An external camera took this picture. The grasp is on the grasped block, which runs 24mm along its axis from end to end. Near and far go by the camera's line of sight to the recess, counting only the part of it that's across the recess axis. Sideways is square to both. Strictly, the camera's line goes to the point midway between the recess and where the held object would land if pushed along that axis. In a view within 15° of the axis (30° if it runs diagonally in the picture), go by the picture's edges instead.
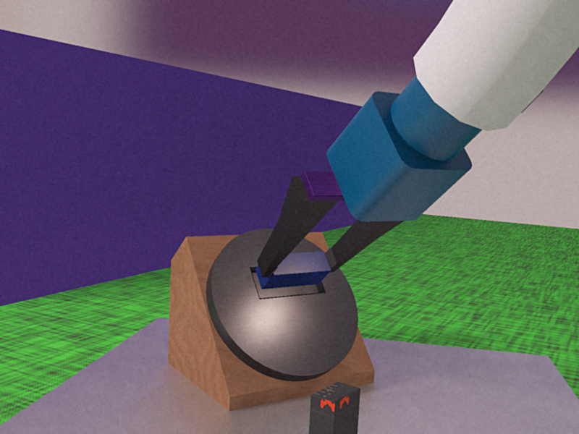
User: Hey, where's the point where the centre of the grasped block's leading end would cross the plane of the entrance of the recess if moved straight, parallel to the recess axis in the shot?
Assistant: (285, 278)
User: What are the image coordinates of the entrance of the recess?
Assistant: (288, 280)
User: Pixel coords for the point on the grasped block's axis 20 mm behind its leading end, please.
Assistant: (297, 264)
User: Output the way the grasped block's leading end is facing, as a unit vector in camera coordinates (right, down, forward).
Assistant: [-0.44, 0.55, 0.71]
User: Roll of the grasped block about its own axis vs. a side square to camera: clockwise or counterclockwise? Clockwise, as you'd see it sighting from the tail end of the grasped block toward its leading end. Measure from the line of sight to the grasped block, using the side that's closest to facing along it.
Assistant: clockwise
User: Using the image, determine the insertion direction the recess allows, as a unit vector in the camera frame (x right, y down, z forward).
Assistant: [-0.45, 0.54, 0.71]
